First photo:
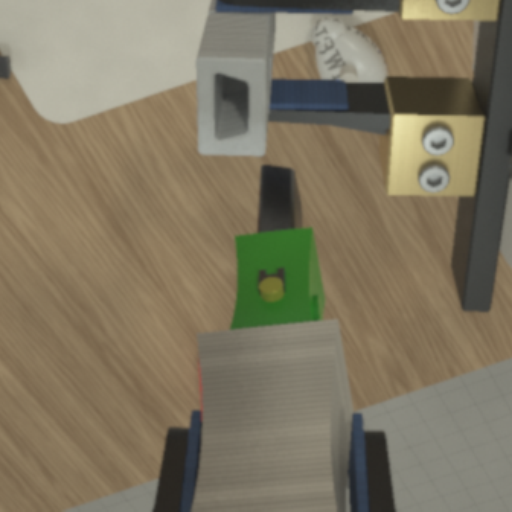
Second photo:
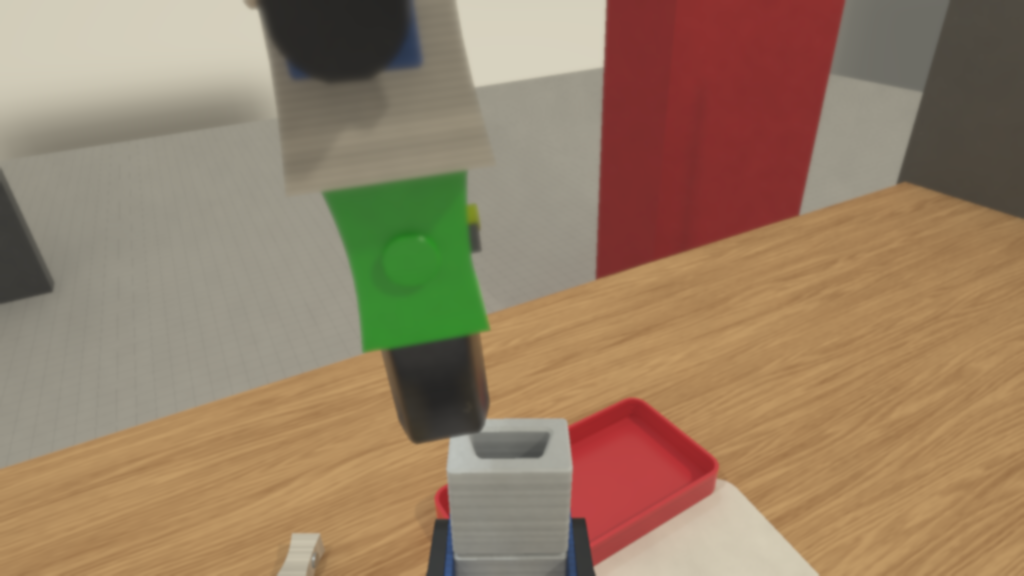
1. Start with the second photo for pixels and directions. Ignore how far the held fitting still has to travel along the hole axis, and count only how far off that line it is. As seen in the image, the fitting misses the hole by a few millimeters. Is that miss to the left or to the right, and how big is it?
To the left, 8.4 mm

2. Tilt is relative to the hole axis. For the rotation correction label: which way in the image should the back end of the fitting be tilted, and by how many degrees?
Right, 5.0°

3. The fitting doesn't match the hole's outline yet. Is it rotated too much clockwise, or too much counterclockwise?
It's rotated too much counterclockwise.

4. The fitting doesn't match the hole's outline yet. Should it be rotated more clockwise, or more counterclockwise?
It should be rotated more clockwise.

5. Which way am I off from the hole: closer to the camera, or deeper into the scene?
Closer to the camera.

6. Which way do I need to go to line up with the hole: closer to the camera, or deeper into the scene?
Deeper into the scene.
